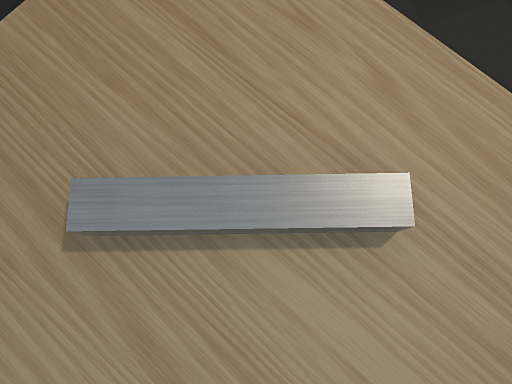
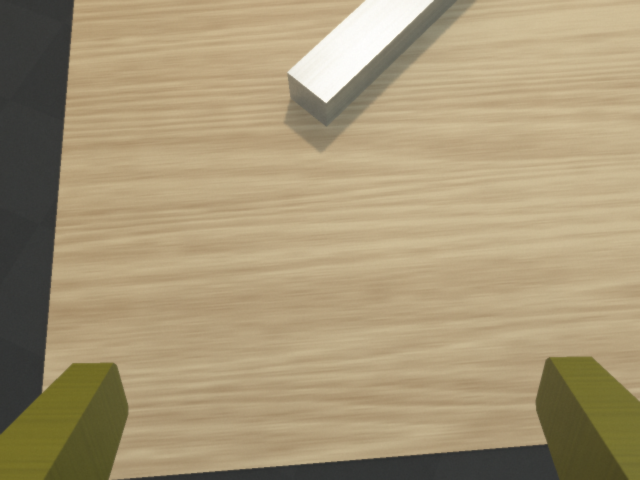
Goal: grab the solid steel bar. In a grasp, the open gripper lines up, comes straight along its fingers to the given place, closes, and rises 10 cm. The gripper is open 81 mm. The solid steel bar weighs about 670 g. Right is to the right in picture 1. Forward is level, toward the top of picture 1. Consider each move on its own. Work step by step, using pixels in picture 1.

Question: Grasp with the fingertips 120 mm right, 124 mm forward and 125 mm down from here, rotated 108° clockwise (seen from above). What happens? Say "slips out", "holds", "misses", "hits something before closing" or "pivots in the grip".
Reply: Open fingertips: [52, 208] and [201, 140]
Their height above the table: 10 mm
Way in: clear.
The fingers overlap it by 12 mm from their tips.
They meet a corner or a slope.
That's too steep for friction to hold.
Answer: slips out

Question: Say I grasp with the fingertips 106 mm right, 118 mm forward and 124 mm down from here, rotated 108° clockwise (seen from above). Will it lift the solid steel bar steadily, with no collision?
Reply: Open fingertips: [22, 220] and [174, 151]
Their height above the table: 11 mm
Way in: clear.
The fingers overlap it by 10 mm from their tips.
They meet a corner or a slope.
That's too steep for friction to hold.
Answer: No.

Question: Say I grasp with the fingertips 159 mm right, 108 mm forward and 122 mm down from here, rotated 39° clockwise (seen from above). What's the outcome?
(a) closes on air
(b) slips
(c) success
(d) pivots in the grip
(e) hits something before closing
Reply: Open fingertips: [201, 126] and [209, 291]
Their height above the table: 13 mm
Way in: clear.
The fingers overlap it by 21 mm from their tips.
Width at the pads: 26 mm
Once gripped, the pads press on it head-on.
Weight: about 670 g
Center of mass: [240, 205]
The pads can hold that.
Answer: c
